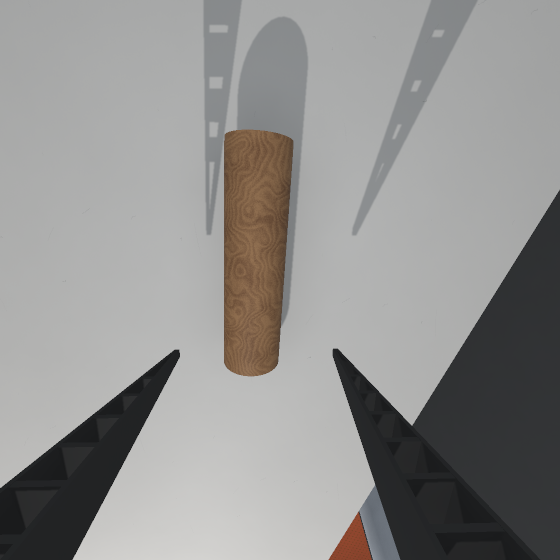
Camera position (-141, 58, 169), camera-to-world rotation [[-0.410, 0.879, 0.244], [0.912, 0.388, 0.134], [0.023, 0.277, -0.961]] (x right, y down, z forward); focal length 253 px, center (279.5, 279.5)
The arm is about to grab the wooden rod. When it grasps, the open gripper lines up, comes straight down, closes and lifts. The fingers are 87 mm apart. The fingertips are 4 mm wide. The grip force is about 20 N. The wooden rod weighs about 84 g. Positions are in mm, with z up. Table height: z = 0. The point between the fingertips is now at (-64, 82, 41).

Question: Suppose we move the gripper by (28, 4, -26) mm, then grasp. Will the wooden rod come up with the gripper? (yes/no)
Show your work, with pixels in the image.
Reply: Open fingertips: (186, 366) and (311, 365)
Their height above the table: 15 mm
Way in: clear.
Between the pads: nothing. They close 4 mm to the side of it.
Answer: no

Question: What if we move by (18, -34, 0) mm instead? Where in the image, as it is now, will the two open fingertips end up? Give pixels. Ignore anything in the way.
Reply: (110, 357) and (264, 356)

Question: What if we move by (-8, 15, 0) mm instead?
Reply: (209, 351) and (362, 349)

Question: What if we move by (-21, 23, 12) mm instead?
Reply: (228, 348) and (396, 346)

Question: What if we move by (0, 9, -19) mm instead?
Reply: (204, 341) and (338, 340)

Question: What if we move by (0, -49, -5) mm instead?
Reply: (99, 317) and (254, 316)

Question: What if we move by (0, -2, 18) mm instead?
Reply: (162, 372) and (337, 370)

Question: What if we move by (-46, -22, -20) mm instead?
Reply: (181, 257) and (328, 257)

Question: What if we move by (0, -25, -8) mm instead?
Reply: (143, 330) and (292, 329)
